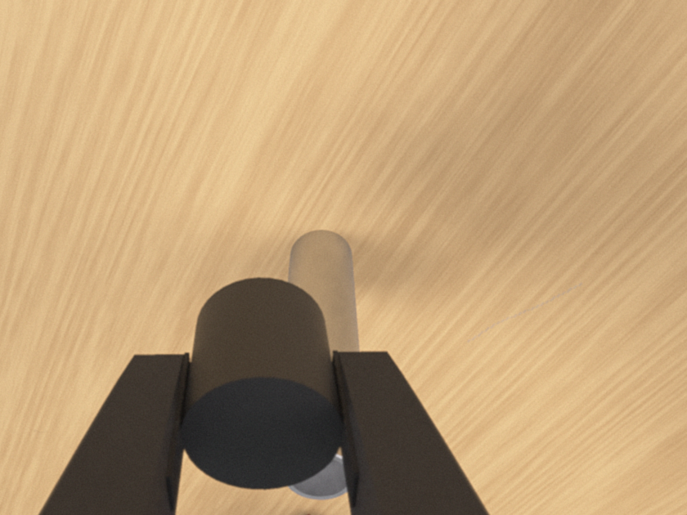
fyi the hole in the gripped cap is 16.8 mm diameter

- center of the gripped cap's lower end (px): [260, 331]
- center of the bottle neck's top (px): [319, 477]
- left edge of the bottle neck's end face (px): [282, 474]
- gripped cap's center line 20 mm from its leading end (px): [262, 422]
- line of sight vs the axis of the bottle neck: 51°
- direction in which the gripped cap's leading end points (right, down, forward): [-0.03, -0.58, 0.82]
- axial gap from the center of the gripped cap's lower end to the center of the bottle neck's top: 5.8 mm
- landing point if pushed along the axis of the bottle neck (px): [263, 310]
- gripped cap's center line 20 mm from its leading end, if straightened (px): [248, 422]
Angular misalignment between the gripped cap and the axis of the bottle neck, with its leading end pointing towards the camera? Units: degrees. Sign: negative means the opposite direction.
0
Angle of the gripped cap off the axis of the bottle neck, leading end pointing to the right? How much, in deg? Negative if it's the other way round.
-5
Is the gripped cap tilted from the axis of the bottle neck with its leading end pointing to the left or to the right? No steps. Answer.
left
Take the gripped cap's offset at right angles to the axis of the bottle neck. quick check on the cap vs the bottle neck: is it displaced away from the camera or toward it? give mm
toward the camera, 41.7 mm
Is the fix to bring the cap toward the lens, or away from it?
Away from the lens, 41.7 mm.
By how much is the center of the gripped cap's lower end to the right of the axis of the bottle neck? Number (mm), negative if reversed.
-12.0
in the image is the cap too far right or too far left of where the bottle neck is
too far left
